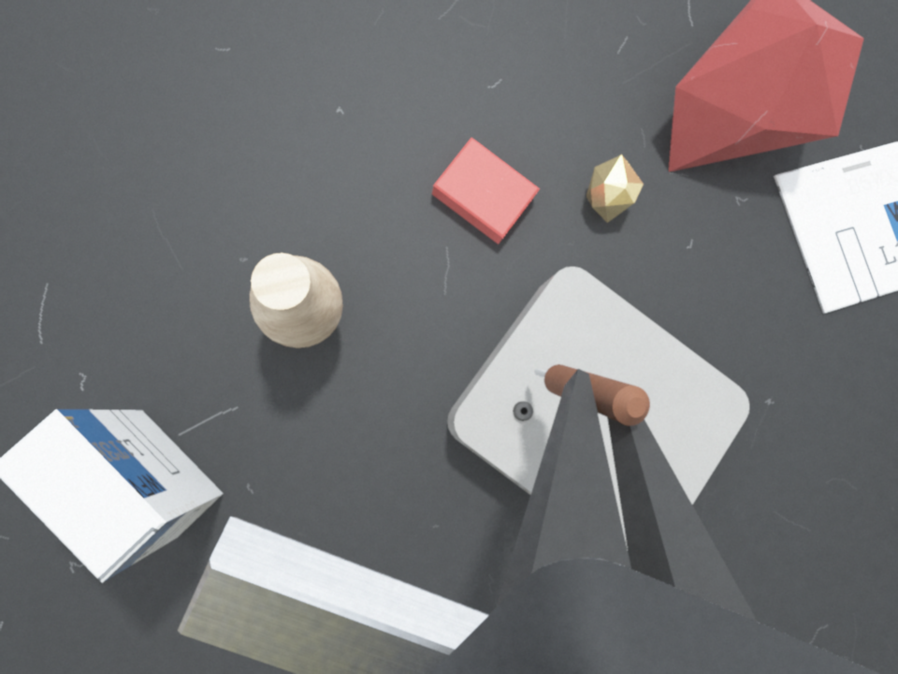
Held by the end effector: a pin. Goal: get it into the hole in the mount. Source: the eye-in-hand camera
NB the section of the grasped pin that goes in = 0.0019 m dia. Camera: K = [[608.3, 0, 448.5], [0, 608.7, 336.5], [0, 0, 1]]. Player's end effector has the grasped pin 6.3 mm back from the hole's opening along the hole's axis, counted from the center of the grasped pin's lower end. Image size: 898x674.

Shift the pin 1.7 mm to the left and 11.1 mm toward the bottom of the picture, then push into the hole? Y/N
No. Swing the pin's back end 5° to the left and 11° toward the top of the picture, pivoting on its tip. Then make that move, and slide it straight in.
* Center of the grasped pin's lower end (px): (534, 370)
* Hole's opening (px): (524, 411)
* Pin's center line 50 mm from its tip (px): (617, 400)
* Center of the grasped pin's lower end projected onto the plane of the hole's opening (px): (529, 372)
